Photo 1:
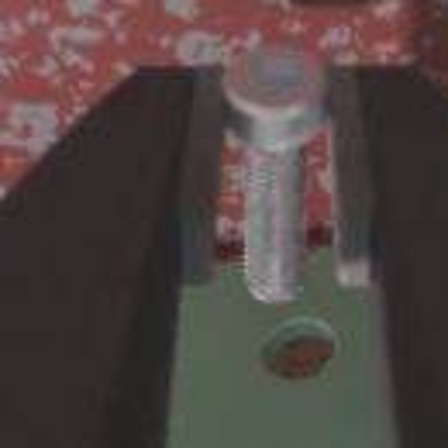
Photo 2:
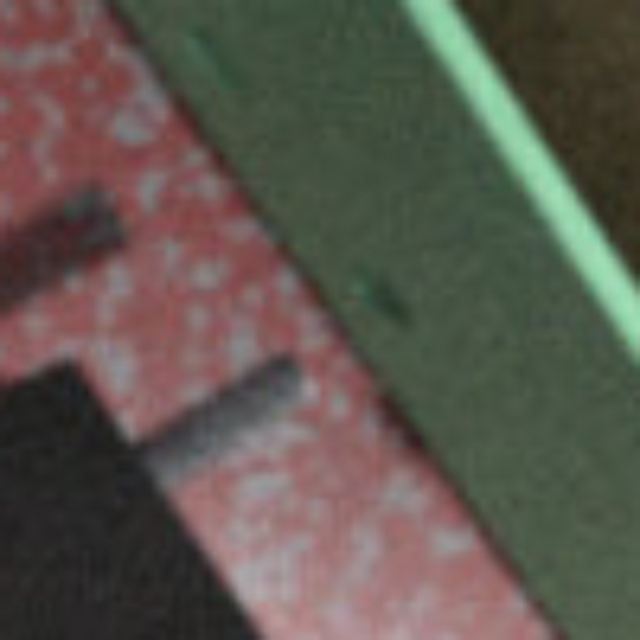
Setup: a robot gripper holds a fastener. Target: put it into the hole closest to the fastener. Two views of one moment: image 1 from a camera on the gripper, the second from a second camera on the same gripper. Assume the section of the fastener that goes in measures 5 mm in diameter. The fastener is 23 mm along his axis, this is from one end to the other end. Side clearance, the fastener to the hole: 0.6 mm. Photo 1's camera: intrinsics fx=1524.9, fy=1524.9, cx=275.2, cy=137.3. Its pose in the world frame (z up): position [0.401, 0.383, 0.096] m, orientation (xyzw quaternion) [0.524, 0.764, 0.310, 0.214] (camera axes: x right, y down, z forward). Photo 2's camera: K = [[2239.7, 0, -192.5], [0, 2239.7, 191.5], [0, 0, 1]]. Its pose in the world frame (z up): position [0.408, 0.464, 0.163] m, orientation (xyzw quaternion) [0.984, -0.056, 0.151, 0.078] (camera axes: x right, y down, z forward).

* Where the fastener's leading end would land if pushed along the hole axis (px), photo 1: (297, 349)
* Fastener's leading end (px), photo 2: (295, 376)
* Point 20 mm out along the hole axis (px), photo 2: (195, 469)
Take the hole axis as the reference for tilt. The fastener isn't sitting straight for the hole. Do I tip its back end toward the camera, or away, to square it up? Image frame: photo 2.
Away
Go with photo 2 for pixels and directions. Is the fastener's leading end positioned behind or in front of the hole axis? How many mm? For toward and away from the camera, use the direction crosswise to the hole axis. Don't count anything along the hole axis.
0.0 mm
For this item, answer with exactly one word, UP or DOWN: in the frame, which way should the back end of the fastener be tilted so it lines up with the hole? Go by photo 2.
DOWN
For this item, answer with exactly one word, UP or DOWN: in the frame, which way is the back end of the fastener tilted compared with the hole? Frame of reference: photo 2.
UP
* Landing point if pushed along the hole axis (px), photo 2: (381, 297)
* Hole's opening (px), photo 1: (298, 348)
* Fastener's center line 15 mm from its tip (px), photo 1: (275, 153)
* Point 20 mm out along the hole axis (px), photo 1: (247, 192)
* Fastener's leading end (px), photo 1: (275, 280)
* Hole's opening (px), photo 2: (381, 297)
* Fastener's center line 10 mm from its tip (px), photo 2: (190, 442)
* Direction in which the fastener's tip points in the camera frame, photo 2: [0.85, -0.48, 0.22]
